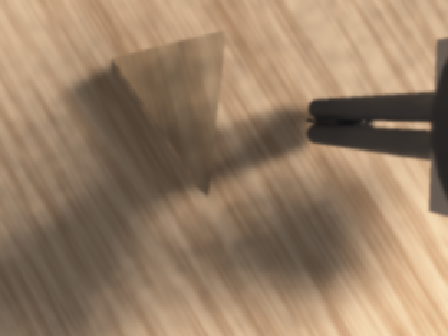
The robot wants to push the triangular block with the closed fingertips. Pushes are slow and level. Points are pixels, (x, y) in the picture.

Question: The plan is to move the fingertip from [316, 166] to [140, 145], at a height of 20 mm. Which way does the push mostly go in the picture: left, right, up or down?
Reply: left

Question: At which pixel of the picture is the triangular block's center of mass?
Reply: [176, 95]

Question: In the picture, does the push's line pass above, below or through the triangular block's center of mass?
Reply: Below it

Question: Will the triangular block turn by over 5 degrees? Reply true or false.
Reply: true
